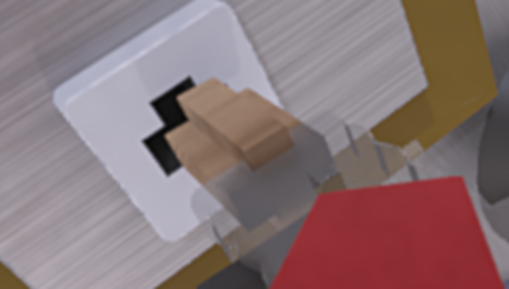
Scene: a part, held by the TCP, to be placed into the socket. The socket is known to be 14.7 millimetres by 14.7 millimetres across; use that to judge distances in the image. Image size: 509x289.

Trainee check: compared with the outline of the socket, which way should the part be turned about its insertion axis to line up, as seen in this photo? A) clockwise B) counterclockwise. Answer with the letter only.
B
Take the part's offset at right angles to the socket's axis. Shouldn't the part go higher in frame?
No
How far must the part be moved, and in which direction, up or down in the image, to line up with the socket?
2 mm down
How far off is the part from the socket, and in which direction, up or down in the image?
2 mm up
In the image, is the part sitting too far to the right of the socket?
Yes
